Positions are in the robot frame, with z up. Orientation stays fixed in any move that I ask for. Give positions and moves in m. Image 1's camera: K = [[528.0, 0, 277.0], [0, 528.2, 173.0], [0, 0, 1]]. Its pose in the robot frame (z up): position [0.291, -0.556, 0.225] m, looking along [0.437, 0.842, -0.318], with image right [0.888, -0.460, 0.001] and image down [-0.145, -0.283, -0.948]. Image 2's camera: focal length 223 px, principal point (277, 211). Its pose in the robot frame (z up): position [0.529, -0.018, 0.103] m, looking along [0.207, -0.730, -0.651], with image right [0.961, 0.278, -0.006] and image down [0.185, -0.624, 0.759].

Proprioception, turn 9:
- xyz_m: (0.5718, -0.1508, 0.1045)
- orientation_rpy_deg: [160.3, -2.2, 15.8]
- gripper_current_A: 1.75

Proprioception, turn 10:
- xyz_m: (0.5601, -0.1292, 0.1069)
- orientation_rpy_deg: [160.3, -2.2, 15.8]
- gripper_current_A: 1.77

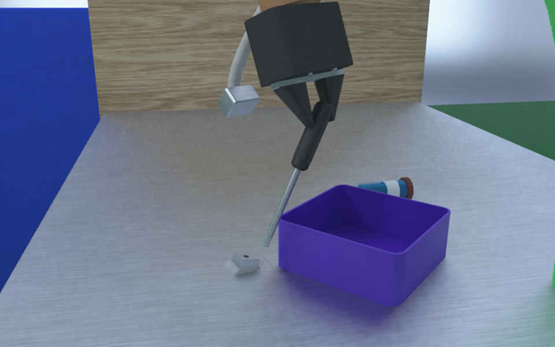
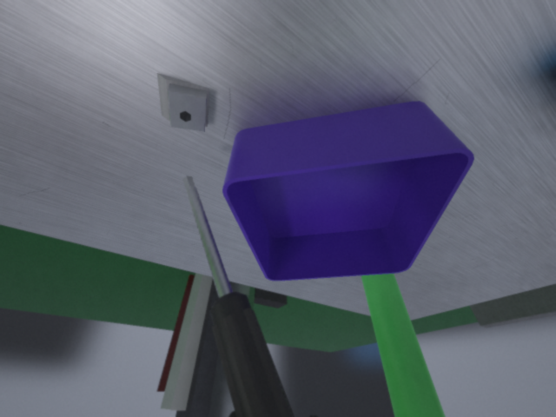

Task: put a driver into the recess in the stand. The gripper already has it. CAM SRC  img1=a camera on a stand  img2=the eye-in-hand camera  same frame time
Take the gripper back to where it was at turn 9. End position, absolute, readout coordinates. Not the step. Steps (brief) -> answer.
Now at (0.5601, -0.1292, 0.1069)
Move by (0.0117, -0.0216, -0.0024)
x: 0.5601 + 0.0117 = 0.5718
y: -0.1292 - 0.0216 = -0.1508
z: 0.1069 - 0.0024 = 0.1045
Answer: (0.5718, -0.1508, 0.1045)
